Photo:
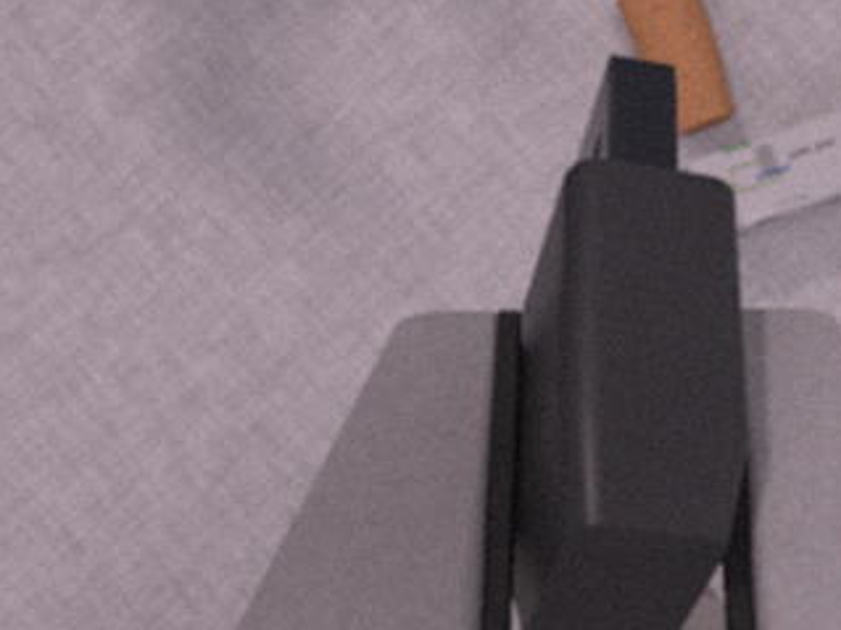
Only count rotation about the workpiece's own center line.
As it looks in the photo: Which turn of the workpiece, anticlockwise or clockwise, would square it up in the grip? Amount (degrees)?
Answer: Anticlockwise, 14°
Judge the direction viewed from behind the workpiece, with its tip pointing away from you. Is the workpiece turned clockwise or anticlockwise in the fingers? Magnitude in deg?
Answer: Clockwise, 14°
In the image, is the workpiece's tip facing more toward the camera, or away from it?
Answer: Away
